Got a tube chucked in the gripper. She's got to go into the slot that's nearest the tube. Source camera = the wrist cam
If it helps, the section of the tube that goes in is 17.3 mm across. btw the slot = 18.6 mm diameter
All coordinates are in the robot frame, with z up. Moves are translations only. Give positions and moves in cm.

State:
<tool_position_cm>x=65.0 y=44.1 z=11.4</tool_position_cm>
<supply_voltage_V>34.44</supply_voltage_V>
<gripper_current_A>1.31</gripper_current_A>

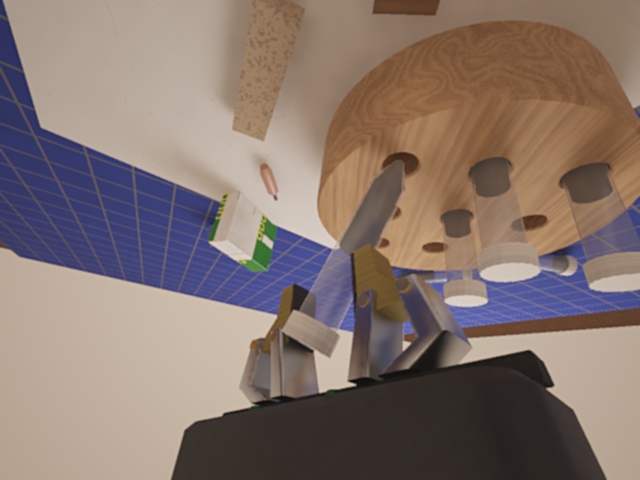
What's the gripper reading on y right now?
44.1 cm

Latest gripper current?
1.31 A
